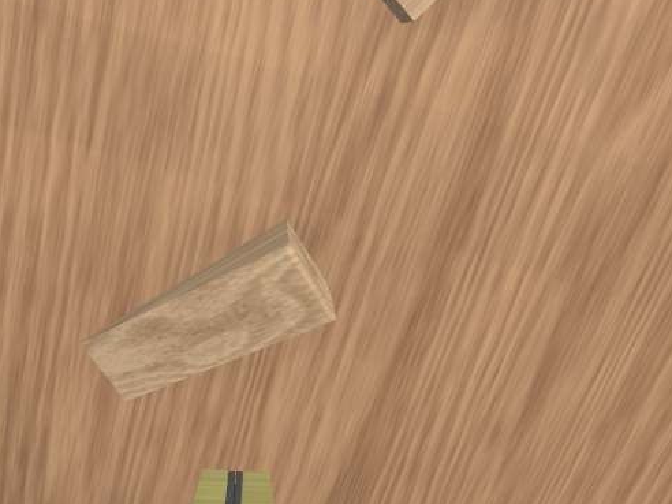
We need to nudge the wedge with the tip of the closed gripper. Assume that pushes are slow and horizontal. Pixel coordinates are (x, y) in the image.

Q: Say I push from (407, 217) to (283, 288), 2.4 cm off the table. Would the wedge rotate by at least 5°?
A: No.
